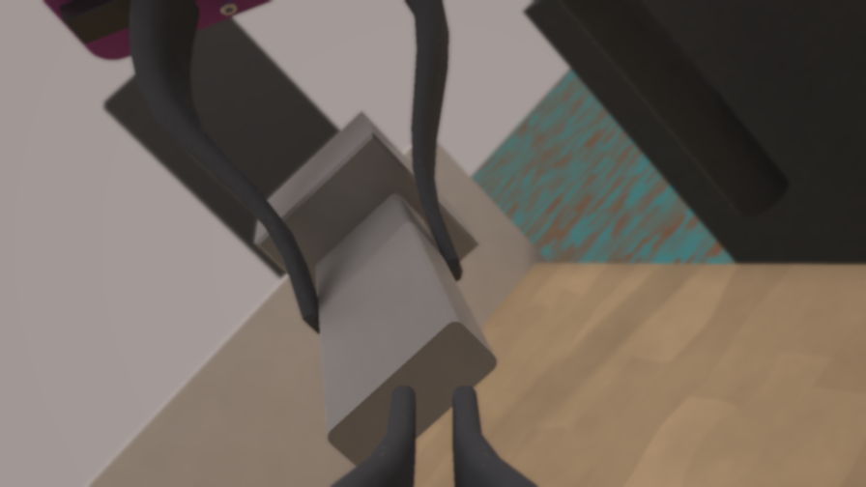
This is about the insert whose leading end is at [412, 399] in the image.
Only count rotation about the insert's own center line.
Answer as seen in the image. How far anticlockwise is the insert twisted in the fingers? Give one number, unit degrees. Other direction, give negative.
22
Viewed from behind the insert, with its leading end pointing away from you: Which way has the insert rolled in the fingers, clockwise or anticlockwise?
Clockwise
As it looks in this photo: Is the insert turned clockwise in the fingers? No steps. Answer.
No
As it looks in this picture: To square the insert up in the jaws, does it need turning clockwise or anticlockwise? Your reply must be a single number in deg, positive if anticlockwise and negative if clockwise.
-22
